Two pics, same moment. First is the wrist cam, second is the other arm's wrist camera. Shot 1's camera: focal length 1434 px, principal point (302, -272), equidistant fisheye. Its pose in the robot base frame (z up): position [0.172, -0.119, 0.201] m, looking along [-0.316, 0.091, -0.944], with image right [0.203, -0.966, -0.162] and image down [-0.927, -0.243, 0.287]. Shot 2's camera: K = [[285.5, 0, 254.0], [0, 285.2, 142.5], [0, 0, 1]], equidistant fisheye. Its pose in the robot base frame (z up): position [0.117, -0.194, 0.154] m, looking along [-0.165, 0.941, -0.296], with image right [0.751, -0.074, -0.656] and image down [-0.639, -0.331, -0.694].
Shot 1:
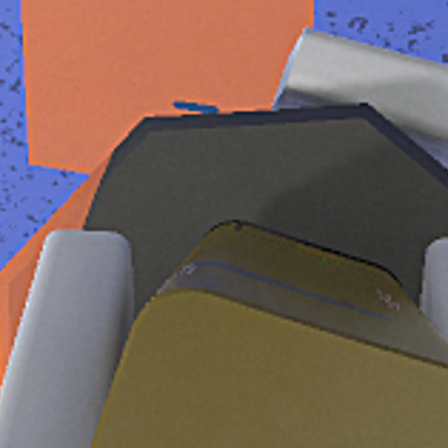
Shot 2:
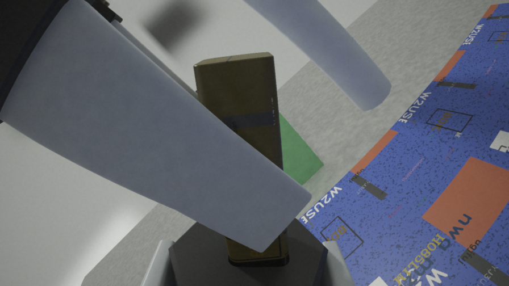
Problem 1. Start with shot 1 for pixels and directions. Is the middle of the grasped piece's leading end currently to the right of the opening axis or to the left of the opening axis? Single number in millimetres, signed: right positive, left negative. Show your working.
Tip at (278, 343), opening at (279, 342)
Gap along the axis ≈ 2.4 mm
Pushed straight in, it lands at (278, 343)
Its miss has a component of 1.0 px left
Scale that way ≈ 10.9 px/mm
Offset = 1.0 / 10.9 = 0.1 mm
Answer: -0.1
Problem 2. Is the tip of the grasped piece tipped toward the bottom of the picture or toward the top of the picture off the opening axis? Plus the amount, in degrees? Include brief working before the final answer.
Tip at (278, 343)
30 mm back along its center line: (276, 401)
If it were straight, that would be at (277, 348)
The difference has a component of 53.3 px toward the bottom of the picture
At about 13.87 px/mm, that's 53.3 / 13.87 = 3.8 mm
Its rear end leans asin(3.8 / 30) = 7° that way, so its tip points toward the top of the picture
Answer: up, 7°
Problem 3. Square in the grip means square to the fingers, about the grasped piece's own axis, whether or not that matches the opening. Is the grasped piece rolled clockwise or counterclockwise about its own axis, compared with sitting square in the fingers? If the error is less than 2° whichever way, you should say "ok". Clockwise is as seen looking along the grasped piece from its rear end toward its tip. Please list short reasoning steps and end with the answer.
Across its tip, its midline runs from (178, 310) to (378, 374)
Square in the fingers, that would run from (172, 340) to (383, 344)
So it's rolled about 18° clockwise
Answer: clockwise
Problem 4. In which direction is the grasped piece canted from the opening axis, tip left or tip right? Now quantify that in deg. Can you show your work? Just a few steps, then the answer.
Tip at (278, 343)
30 mm back along its center line: (276, 401)
If it were straight, that would be at (277, 348)
The difference has a component of 1.5 px left
At about 14.35 px/mm, that's 1.5 / 14.35 = 0.1 mm
Its rear end leans asin(0.1 / 30) = 0° that way
Answer: 0°
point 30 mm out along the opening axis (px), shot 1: (278, 346)
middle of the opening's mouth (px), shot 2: (258, 247)
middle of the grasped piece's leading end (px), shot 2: (258, 241)
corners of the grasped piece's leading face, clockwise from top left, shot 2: (231, 226), (283, 221), (289, 258), (228, 263)
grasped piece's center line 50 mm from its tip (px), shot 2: (238, 92)
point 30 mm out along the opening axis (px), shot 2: (260, 167)
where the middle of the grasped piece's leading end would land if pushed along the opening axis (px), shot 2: (258, 247)
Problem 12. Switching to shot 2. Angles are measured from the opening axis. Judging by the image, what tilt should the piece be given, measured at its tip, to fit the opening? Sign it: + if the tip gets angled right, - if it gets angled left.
-7°
